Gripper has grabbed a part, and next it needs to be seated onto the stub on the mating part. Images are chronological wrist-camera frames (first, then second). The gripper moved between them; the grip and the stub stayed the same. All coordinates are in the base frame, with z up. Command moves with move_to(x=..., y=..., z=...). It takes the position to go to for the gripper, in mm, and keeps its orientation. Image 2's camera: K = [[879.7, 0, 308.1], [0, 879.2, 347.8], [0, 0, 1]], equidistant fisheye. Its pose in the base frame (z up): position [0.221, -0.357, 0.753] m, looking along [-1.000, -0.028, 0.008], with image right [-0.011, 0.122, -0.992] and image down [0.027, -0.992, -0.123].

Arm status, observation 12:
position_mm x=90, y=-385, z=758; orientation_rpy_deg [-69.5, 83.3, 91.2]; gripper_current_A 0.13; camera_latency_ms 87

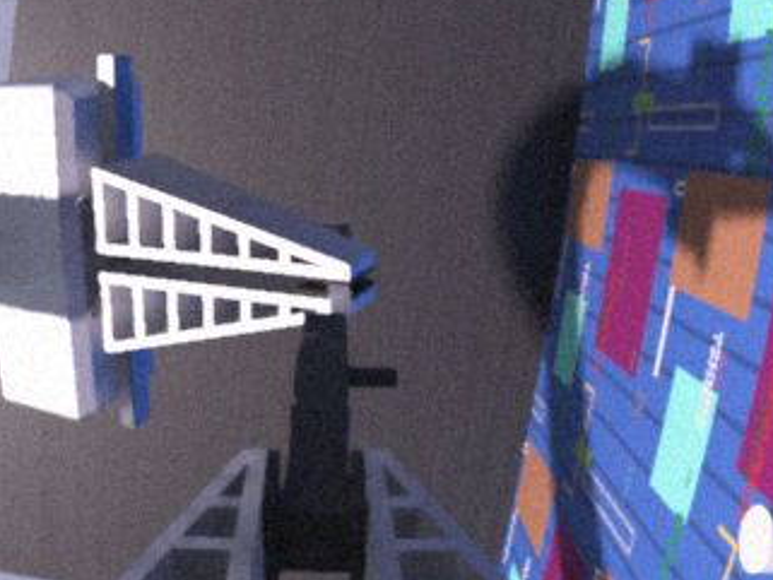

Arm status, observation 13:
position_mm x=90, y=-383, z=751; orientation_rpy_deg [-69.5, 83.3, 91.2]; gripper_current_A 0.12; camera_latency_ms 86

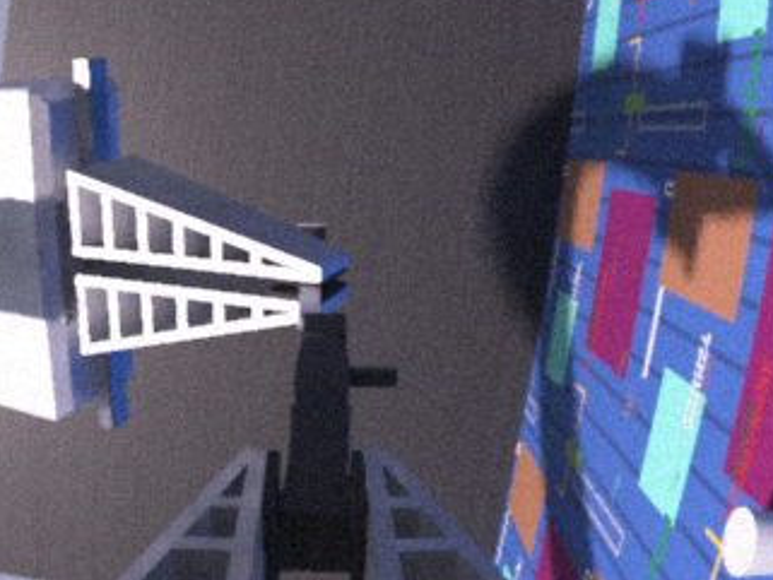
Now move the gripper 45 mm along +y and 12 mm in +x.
move_to(x=102, y=-338, z=751)
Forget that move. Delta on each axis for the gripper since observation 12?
x=0, y=2, z=-7
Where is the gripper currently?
x=90, y=-383, z=751
